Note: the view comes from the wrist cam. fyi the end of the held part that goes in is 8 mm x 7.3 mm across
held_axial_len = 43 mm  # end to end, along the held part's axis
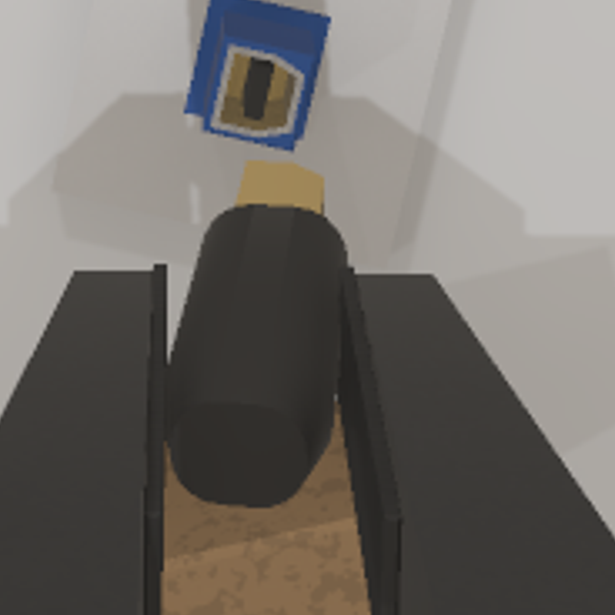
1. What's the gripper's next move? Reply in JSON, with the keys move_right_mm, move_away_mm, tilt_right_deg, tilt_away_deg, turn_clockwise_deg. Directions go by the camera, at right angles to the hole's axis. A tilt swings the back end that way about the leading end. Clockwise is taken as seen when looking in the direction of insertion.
{"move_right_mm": -1.8, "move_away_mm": -0.1, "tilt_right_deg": 6, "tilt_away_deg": -4, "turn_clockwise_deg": 12}
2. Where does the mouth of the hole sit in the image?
(259, 94)
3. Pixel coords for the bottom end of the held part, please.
(285, 202)
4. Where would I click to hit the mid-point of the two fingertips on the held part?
(252, 325)
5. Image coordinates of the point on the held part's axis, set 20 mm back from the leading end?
(266, 301)
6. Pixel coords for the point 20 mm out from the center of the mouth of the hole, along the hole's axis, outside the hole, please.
(262, 147)
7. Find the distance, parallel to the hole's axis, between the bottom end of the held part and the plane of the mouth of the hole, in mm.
37.0 mm
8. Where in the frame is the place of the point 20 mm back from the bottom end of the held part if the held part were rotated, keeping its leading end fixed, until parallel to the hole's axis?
(293, 283)
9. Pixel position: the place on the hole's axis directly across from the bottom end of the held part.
(265, 202)
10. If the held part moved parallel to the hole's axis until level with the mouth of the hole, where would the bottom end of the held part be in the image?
(275, 94)
